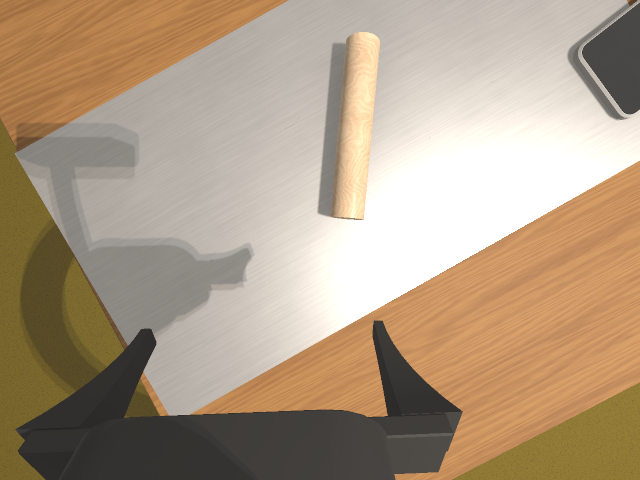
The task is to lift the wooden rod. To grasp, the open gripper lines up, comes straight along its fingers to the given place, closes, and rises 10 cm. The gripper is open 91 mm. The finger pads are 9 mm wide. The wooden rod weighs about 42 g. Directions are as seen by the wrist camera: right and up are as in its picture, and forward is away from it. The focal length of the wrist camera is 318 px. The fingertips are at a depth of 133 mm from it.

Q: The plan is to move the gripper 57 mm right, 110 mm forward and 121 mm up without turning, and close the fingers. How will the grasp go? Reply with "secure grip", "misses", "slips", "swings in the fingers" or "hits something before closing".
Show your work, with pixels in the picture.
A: Open fingertips: [304, 132] and [423, 129]
Their height above the table: 15 mm
Way in: clear.
The fingers overlap it by 16 mm from their tips.
Width at the pads: 25 mm
Once gripped, the pads press on it about 5° from head-on.
Weight: about 42 g
Center of mass: [354, 131]
The pads can hold that.
Answer: secure grip

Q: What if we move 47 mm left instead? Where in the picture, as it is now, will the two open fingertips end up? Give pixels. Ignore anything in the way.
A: [41, 335] and [261, 327]
